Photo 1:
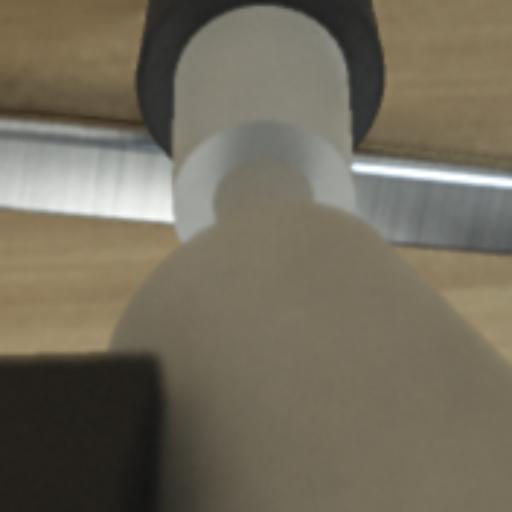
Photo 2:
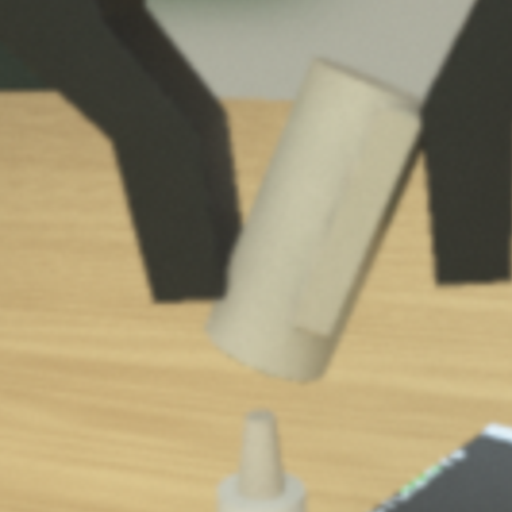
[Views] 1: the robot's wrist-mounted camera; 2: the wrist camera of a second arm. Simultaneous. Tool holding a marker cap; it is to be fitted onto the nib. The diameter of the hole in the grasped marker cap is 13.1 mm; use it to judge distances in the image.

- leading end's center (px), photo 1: [262, 358]
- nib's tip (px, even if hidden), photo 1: [265, 308]
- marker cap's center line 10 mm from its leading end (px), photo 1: [349, 483]
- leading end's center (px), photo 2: [264, 350]
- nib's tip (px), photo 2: [260, 416]
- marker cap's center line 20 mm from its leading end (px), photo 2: [326, 202]
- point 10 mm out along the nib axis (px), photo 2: [260, 339]
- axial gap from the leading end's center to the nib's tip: 7.6 mm
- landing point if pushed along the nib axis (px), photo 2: [265, 407]
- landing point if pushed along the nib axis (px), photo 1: [261, 263]

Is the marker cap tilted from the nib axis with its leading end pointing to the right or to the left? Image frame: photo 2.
left

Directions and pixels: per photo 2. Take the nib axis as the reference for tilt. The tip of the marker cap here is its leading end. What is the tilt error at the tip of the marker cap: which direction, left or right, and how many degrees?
Left, 21°

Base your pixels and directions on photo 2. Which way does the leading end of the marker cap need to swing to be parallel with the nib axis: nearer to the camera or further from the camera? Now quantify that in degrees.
0°

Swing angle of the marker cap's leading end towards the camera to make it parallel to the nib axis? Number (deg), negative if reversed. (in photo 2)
0

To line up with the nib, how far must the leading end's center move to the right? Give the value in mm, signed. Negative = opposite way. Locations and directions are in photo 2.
-0.6

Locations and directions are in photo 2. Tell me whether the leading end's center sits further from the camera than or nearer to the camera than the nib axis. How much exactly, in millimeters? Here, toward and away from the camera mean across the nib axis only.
further, 2.7 mm

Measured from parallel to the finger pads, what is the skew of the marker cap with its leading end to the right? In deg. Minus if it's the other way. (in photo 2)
-28
